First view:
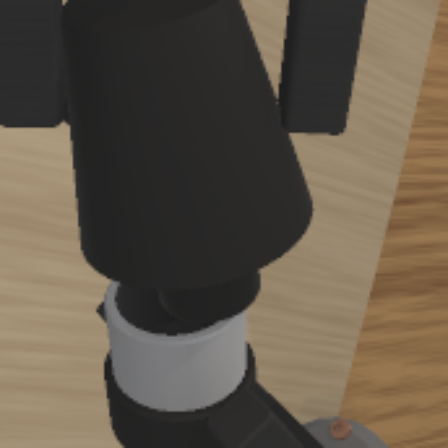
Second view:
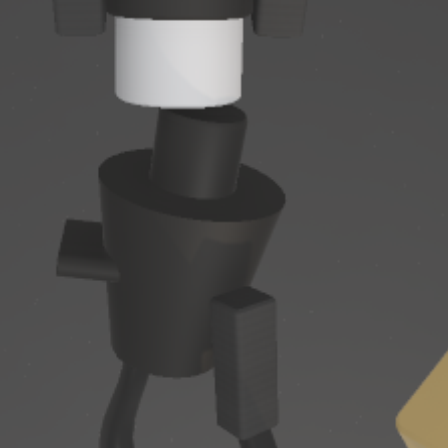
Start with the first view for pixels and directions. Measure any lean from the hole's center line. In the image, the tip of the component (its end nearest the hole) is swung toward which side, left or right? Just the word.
right
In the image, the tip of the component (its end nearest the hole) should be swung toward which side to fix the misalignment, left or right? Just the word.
left
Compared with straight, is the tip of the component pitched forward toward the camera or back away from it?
The tip is pitched forward toward the camera.
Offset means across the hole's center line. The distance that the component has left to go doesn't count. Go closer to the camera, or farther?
Farther.
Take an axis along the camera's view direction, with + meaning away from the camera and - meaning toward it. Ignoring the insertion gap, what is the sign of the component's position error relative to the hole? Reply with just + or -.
-
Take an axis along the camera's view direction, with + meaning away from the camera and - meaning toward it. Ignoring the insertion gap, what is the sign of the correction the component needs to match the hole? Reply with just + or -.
+
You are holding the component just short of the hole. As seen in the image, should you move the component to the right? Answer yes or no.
No
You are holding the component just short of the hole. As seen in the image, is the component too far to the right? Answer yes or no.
Yes
